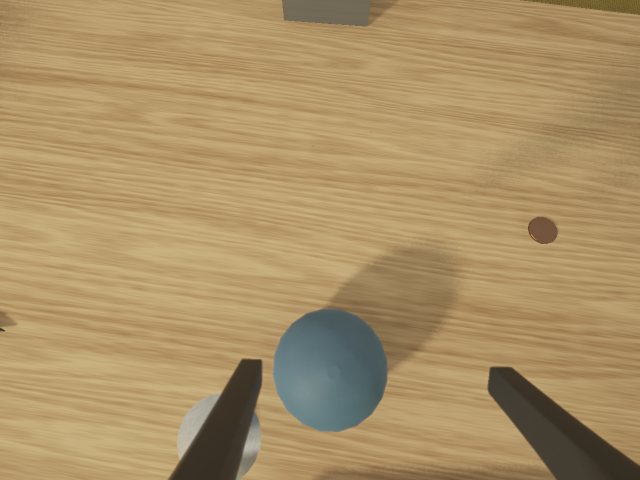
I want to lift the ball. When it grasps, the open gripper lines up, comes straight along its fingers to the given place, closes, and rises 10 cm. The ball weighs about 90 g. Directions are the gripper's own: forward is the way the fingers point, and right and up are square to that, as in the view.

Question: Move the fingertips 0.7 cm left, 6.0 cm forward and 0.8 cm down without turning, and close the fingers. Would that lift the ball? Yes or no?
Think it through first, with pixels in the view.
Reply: Open fingertips: [267, 323] and [415, 328]
Their height above the table: 5.8 cm
Way in: clear.
The fingers overlap it by 0.7 cm from their tips.
They meet a corner or a slope.
That's too steep for friction to hold.
Answer: No

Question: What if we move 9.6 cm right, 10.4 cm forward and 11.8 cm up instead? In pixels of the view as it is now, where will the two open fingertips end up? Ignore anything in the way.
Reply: [452, 101] and [580, 106]

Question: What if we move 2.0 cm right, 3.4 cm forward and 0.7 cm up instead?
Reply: [320, 316] and [496, 322]
